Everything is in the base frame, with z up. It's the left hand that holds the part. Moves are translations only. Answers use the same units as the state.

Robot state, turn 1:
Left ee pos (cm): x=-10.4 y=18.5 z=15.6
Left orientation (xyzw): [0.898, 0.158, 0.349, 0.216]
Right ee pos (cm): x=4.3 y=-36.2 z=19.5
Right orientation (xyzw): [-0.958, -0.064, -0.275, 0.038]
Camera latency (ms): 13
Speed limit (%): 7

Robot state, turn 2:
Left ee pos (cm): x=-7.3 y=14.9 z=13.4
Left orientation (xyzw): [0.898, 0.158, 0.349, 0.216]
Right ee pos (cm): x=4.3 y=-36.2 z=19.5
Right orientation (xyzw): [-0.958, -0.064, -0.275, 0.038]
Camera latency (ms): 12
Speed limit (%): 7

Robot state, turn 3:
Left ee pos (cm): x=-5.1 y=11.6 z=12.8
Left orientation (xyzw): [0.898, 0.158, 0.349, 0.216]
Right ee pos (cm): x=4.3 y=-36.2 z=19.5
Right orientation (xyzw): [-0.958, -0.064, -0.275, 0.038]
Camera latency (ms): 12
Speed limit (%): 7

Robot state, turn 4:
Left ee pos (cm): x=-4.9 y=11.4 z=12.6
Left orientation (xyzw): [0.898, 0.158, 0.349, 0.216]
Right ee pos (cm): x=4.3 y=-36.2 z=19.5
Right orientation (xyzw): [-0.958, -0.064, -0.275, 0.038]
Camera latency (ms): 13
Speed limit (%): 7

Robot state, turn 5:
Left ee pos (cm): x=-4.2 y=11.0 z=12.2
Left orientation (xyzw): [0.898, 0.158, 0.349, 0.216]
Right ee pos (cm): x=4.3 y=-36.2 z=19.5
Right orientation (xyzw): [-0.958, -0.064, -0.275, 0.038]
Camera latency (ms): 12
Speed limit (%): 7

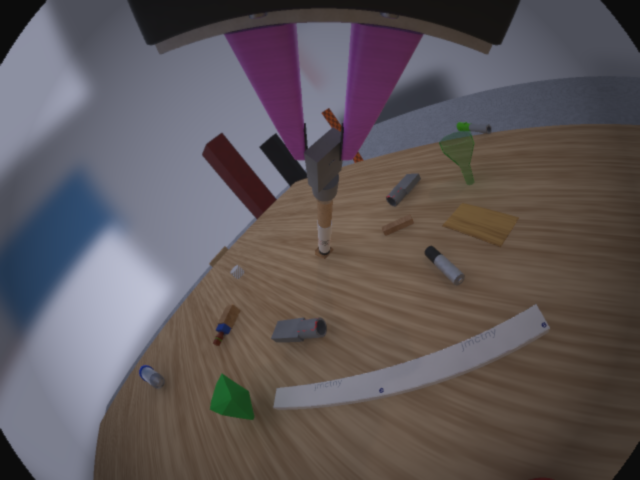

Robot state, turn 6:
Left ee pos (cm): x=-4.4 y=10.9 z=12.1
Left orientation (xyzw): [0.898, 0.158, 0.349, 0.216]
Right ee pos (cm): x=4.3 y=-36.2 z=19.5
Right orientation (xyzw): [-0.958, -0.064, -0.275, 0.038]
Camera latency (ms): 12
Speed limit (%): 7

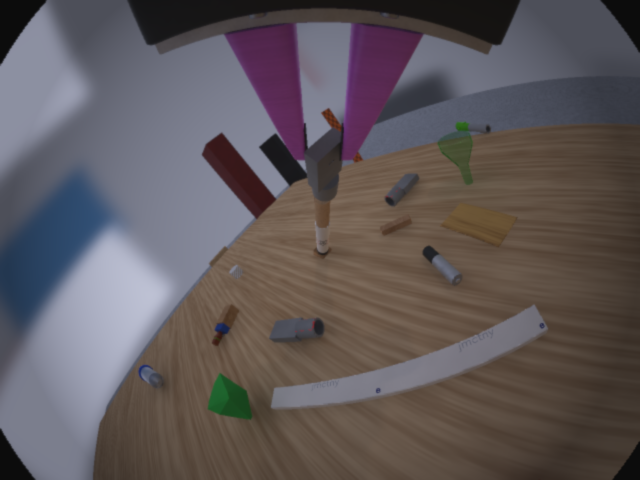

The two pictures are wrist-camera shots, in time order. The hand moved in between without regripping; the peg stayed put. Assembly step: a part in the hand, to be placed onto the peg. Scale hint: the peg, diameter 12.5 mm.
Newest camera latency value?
12 ms
